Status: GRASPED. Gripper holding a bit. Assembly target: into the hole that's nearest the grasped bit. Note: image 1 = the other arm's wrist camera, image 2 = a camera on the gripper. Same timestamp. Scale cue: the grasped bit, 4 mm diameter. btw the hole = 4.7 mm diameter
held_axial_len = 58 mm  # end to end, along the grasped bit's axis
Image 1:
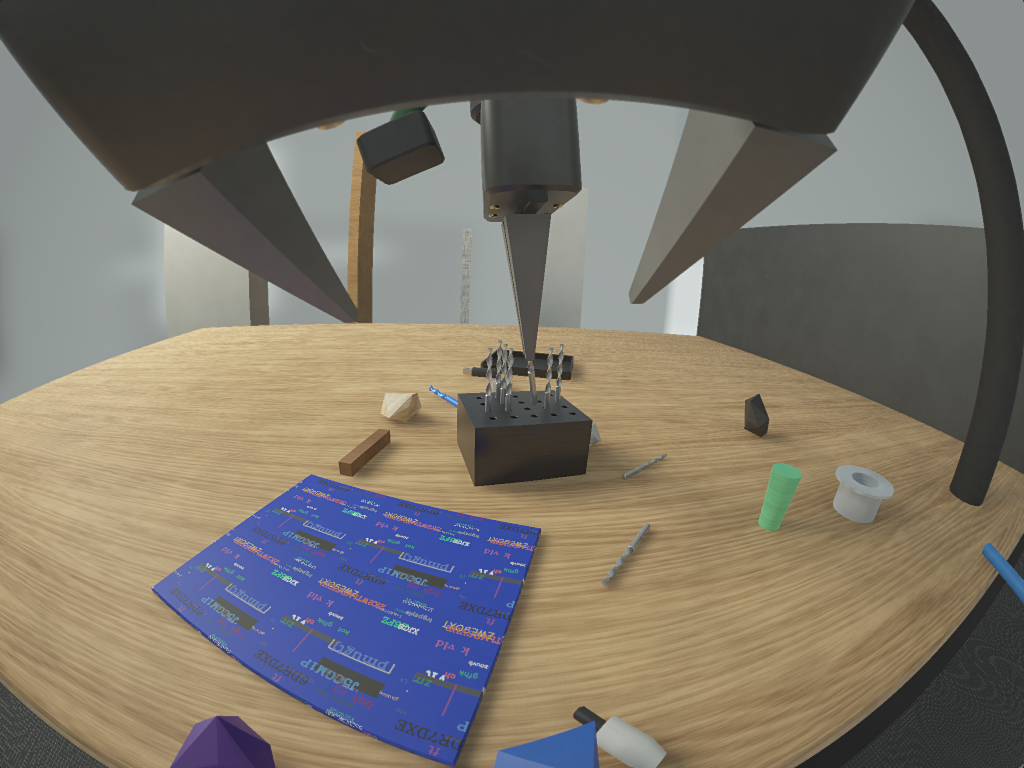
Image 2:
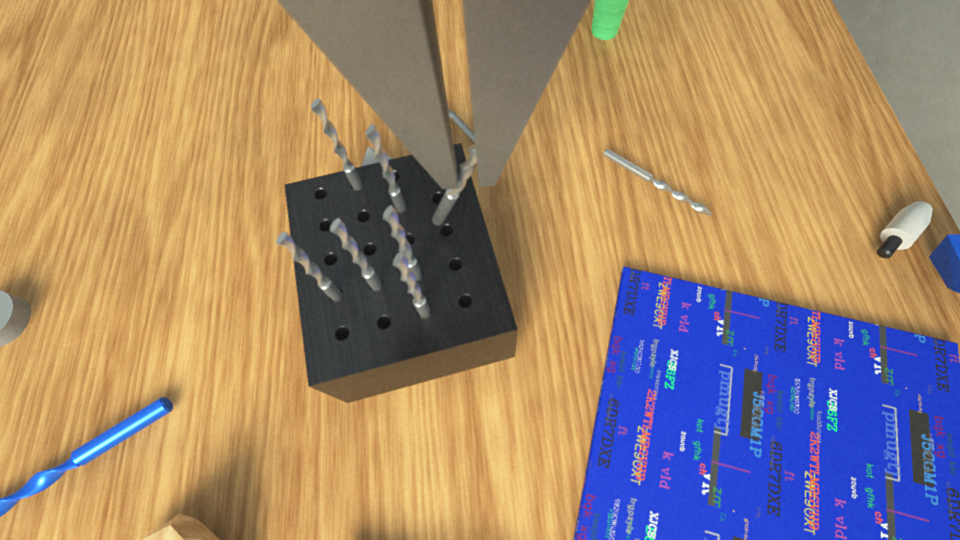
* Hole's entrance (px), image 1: (534, 415)
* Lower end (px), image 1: (534, 404)
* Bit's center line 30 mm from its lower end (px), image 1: (530, 365)
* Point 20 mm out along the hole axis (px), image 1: (536, 387)
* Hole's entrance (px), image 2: (446, 230)
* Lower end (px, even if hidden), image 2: (437, 220)
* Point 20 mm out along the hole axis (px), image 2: (439, 201)
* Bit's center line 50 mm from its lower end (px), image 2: (472, 156)
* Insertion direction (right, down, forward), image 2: [0.02, 0.38, 0.92]
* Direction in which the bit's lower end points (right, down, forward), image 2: [-0.29, 0.21, 0.94]
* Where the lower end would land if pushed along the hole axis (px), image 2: (440, 230)
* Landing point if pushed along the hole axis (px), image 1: (534, 414)

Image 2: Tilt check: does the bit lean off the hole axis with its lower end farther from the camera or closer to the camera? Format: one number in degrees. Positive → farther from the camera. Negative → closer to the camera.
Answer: 14

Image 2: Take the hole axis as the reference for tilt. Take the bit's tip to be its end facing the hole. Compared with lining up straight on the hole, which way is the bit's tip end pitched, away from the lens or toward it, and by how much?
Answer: Away from the lens, 14°

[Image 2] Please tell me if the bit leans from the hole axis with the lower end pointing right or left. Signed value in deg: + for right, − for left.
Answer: -15

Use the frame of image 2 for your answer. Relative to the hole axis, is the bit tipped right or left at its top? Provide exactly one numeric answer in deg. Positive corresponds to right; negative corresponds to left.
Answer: 15

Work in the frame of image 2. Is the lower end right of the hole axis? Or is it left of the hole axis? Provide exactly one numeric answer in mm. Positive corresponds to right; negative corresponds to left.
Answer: -2.2

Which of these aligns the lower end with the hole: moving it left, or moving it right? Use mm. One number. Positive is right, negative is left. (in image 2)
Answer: 2.2
